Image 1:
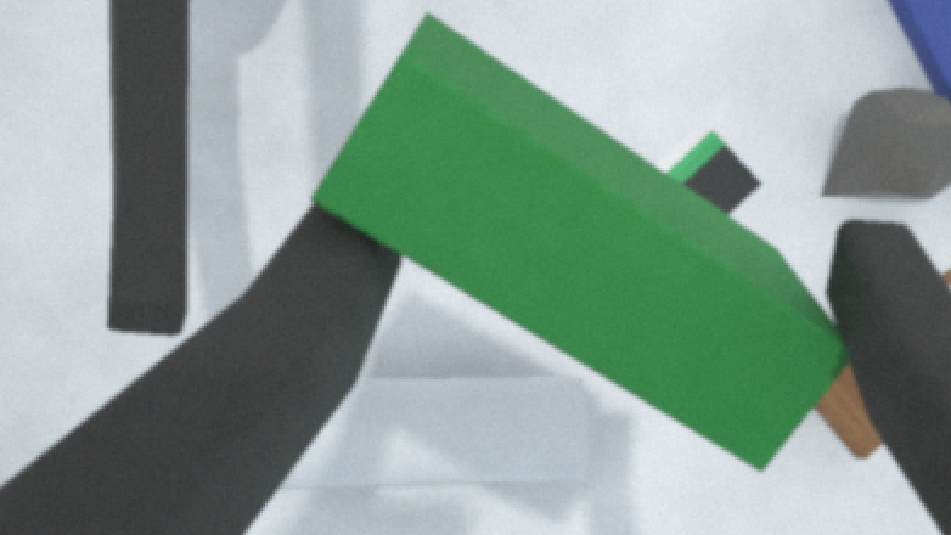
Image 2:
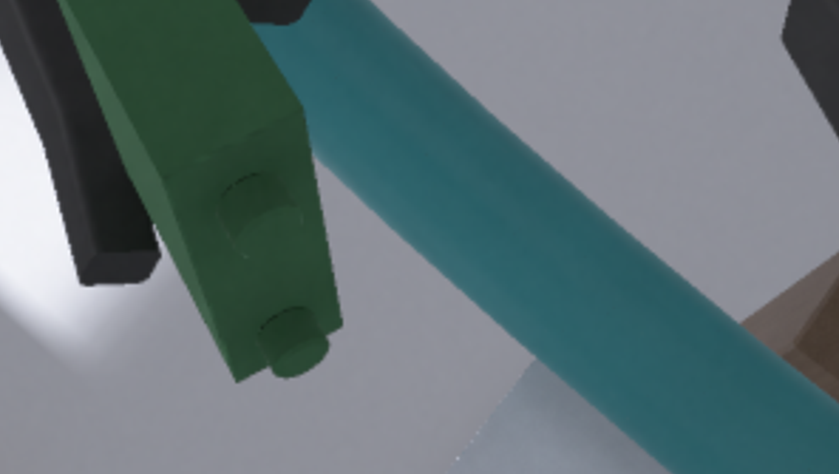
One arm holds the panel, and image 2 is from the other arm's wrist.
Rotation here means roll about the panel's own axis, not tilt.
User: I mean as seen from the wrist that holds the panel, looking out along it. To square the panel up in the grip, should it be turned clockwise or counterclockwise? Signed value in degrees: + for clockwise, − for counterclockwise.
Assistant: -30
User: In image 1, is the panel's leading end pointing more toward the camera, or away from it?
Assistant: away
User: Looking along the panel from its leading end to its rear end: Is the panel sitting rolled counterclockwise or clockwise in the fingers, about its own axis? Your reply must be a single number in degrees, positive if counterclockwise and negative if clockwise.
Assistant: 30
